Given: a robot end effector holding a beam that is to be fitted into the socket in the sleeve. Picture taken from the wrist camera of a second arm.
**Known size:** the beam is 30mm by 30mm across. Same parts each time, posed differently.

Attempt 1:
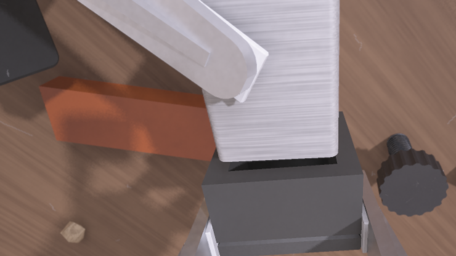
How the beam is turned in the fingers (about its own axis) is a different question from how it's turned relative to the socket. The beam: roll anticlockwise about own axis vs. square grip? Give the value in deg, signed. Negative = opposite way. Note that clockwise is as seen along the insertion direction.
22
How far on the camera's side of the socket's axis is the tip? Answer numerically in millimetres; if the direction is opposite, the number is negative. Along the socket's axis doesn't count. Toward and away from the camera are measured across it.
9.6
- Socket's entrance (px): (283, 142)

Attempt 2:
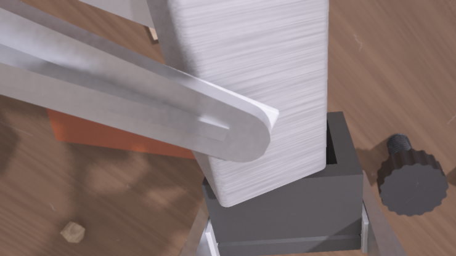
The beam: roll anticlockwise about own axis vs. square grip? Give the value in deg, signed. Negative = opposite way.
28
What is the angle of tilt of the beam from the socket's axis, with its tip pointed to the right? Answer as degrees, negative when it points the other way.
-1
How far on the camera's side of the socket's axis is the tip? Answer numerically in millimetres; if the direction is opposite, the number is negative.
11.9
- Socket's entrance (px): (283, 142)

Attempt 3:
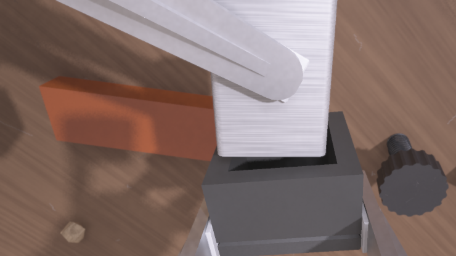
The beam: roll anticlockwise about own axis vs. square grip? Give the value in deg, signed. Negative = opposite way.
0
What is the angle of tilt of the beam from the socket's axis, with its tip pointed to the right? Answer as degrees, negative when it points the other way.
-6
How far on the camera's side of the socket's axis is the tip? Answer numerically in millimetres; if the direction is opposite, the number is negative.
0.7
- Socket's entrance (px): (283, 142)

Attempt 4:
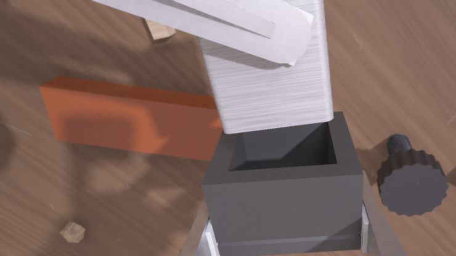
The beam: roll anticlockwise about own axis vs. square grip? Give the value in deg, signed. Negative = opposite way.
-11
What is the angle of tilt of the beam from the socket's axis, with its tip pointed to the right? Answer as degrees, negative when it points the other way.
4
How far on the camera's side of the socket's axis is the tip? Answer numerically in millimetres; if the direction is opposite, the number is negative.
-0.3
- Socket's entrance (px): (283, 142)

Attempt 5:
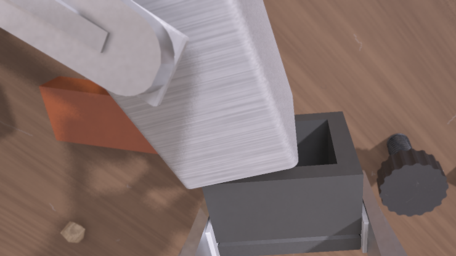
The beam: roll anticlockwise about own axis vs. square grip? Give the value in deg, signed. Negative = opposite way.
6
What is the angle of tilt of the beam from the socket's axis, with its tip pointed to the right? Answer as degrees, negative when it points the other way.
12
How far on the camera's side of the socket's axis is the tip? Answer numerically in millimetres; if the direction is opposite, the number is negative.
11.1
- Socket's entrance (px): (283, 142)

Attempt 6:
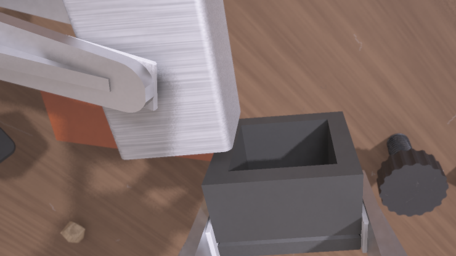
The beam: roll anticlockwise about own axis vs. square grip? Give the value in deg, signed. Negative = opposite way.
15
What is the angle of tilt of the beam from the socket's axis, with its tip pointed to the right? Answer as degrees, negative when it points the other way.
-1
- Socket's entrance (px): (283, 142)

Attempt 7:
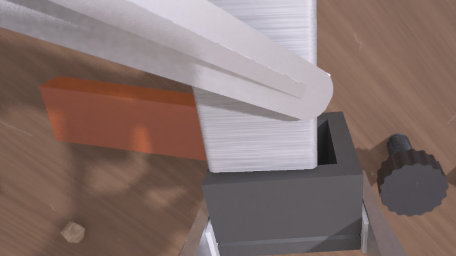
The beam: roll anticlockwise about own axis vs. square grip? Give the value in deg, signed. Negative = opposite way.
-29
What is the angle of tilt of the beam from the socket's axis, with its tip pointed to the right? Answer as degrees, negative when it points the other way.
-2
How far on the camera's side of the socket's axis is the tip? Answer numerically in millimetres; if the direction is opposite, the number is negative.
3.0
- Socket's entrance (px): (283, 142)

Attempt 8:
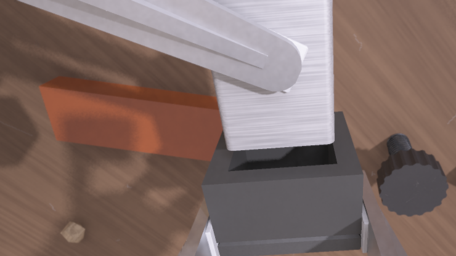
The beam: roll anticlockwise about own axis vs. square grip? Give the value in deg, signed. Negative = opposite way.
0
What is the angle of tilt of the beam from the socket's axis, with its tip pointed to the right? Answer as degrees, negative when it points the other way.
0
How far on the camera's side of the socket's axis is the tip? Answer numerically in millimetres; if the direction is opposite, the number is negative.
0.0
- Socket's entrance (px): (283, 142)
